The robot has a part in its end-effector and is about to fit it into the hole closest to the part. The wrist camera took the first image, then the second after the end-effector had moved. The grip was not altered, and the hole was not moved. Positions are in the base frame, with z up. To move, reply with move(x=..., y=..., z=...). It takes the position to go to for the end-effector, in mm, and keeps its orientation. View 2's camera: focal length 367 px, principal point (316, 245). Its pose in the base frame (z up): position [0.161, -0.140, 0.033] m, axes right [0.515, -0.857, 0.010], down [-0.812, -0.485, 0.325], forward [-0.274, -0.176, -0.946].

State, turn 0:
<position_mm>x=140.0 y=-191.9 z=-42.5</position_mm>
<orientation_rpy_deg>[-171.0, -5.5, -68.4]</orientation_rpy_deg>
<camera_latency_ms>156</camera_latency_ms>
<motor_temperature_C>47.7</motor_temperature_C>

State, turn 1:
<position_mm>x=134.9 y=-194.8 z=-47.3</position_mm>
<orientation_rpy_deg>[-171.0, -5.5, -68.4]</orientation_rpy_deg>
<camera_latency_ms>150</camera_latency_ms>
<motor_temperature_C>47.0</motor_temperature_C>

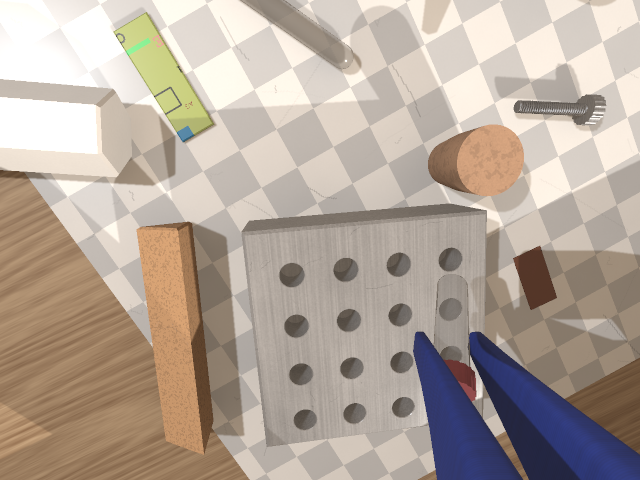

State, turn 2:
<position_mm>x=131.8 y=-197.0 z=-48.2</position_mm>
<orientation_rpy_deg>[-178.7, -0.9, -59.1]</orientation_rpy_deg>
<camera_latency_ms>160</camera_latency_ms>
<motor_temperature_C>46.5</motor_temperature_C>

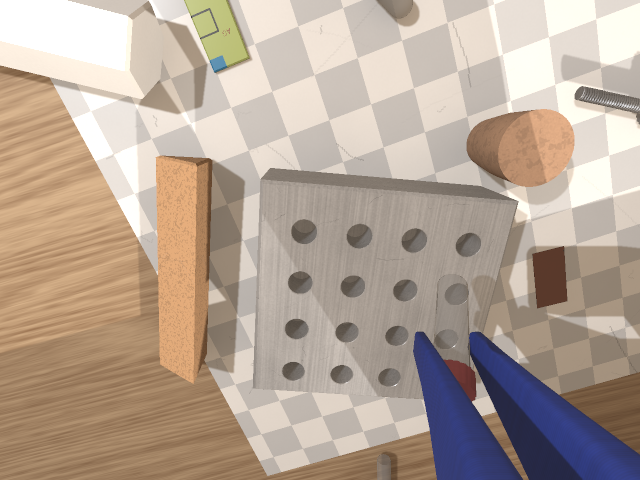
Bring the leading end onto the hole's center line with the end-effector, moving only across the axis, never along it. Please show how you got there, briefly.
Now at x=131.8 y=-197.0 z=-48.2
Move by x=-0.5 y=0.2 z=0.0
x: 131.8 - 0.5 = 131.3
y: -197.0 + 0.2 = -196.8
z: -48.2 + 0.0 = -48.2
Final answer: move(x=131.3, y=-196.8, z=-48.2)

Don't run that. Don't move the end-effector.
move(x=131.8, y=-197.0, z=-48.2)
